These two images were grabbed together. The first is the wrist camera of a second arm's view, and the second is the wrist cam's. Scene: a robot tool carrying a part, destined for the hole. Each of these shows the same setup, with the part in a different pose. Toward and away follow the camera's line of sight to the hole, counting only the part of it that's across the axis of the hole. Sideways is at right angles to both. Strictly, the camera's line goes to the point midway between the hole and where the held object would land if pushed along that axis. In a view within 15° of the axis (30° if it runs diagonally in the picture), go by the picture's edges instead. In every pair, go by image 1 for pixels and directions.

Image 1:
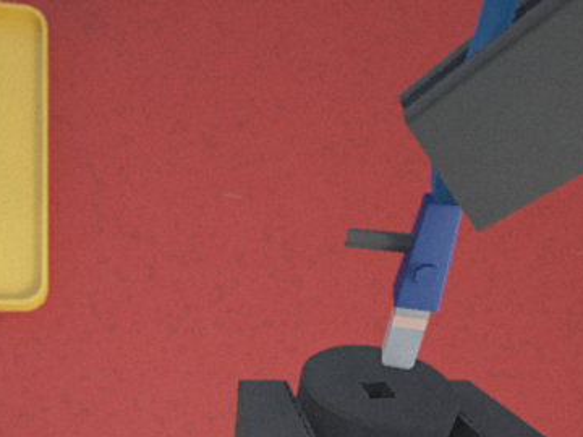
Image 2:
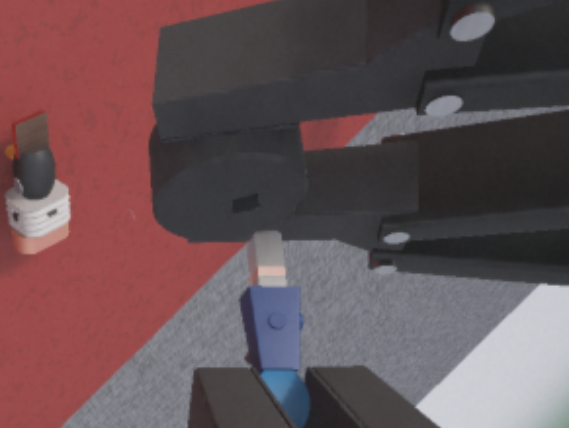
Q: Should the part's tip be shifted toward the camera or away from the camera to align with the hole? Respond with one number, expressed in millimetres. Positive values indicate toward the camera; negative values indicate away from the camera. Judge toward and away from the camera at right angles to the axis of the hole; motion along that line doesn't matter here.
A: -2.1

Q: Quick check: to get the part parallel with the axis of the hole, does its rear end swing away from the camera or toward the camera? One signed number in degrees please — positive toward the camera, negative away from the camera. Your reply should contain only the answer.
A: 1

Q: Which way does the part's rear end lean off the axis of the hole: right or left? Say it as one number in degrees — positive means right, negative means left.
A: -1

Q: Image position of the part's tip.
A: x=395, y=361

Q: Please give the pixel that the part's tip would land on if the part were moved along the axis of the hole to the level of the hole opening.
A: x=384, y=397

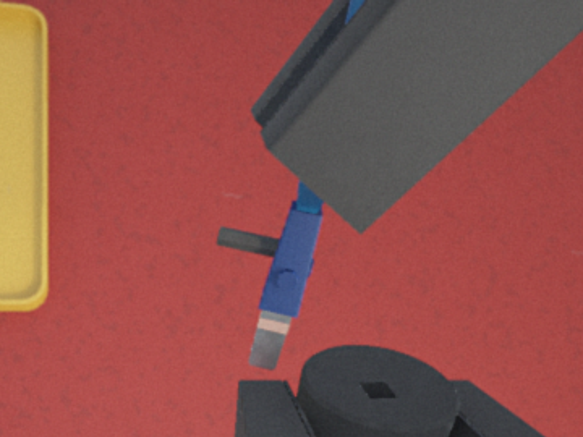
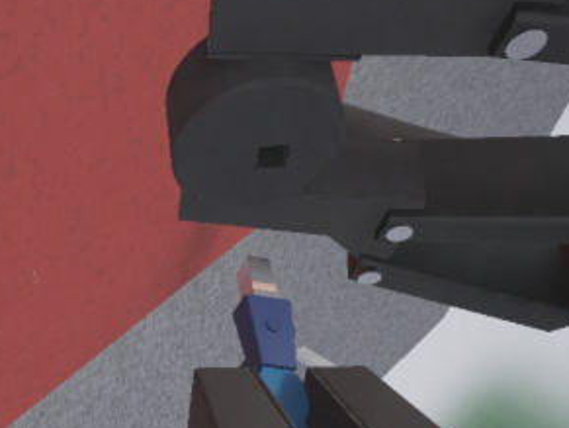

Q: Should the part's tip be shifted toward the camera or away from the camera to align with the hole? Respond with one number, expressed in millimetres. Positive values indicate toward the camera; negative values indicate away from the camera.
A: -8.6

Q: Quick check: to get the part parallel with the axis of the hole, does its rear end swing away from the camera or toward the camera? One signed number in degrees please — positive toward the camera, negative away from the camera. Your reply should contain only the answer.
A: 3

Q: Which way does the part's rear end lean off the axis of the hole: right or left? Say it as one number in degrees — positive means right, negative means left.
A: 6

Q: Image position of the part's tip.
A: x=261, y=362

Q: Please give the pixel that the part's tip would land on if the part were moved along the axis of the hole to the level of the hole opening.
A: x=257, y=390

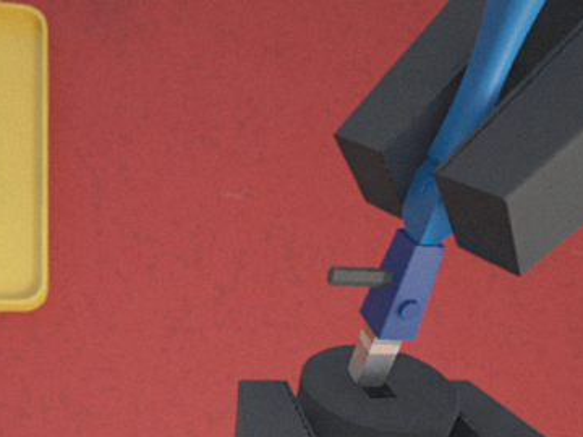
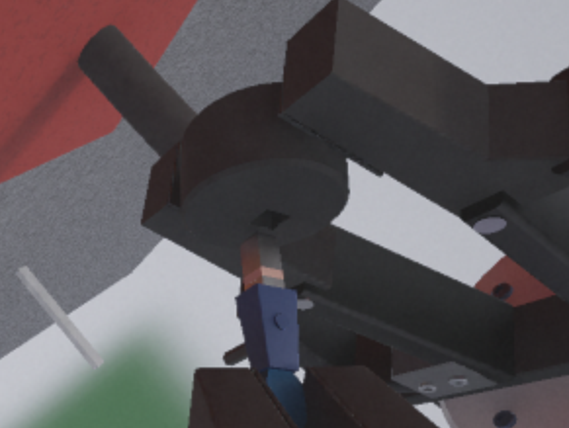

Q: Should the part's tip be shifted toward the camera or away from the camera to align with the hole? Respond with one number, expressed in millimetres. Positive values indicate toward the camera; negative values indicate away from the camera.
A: -1.7

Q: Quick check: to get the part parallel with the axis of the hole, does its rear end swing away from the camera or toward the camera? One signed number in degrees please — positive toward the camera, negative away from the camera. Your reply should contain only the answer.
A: -2

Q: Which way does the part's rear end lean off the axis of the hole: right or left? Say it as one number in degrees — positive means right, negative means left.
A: 4

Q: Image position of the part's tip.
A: x=363, y=380

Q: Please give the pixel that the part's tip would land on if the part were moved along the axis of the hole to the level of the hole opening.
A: x=360, y=390

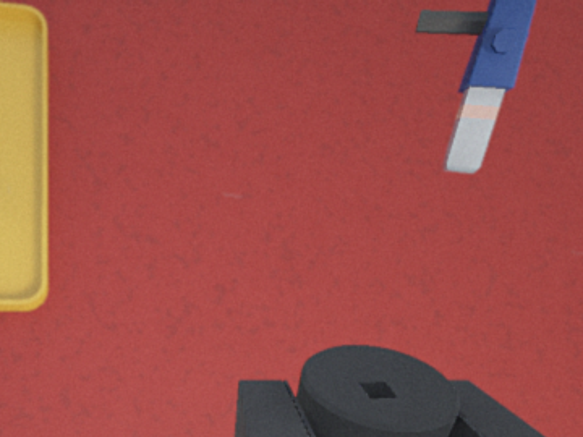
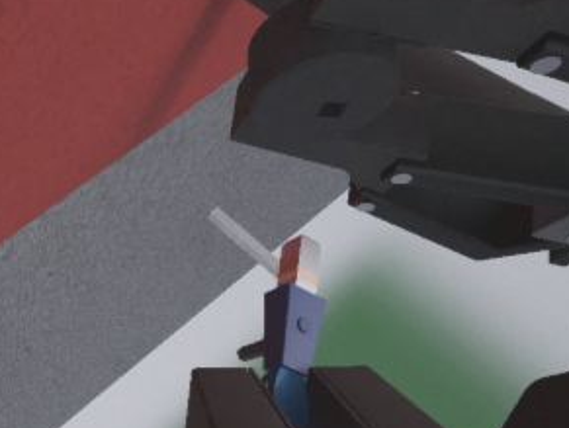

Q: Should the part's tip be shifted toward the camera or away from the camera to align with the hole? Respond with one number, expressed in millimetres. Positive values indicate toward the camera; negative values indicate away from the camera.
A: 15.1

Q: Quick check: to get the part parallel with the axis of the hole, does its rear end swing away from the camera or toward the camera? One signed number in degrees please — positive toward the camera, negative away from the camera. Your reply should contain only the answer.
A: 12

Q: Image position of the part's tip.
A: x=458, y=171

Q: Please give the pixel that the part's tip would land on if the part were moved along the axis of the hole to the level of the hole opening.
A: x=398, y=355
